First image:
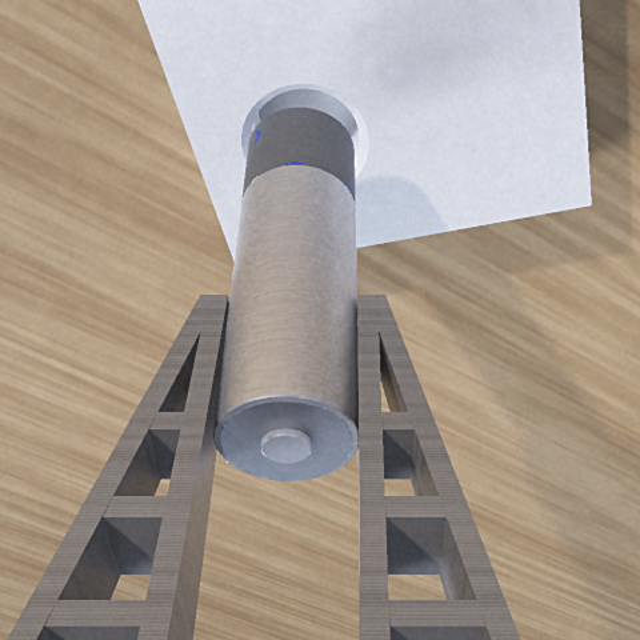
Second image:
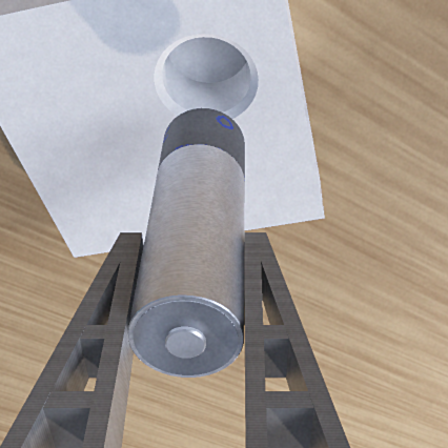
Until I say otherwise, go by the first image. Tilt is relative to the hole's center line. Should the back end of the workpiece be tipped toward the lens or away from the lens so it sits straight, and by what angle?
Toward the lens, 7°
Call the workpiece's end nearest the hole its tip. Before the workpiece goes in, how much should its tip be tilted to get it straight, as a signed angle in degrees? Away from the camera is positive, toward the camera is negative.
+7°
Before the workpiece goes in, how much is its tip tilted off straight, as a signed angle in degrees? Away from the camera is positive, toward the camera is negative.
-7°
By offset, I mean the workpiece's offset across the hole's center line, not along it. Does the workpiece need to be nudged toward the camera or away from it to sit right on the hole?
Away from it
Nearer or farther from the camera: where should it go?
farther
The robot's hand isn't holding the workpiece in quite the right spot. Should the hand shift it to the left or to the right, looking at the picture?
It should shift it to the right.
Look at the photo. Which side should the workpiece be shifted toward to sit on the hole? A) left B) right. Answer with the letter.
B
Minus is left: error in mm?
-0.6 mm
